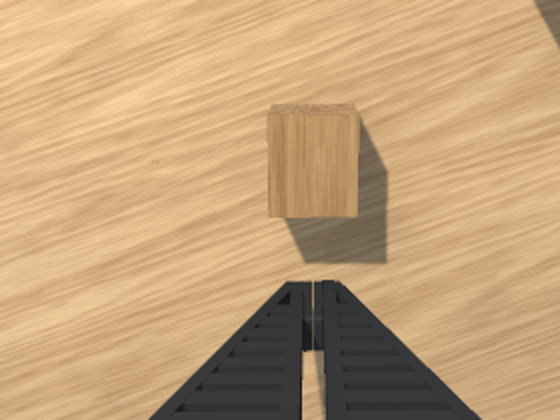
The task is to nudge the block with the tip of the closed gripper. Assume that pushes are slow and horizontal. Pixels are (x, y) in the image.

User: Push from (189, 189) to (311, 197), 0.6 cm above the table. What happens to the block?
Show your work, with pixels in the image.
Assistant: In the image, it goes mostly right.
The center of mass is at (313, 158).
The push's line passes below the center of mass.
Pushing right, below the center of mass, turns it counterclockwise.
Answer: It slides, and turns counterclockwise by about 50° (seen from above).
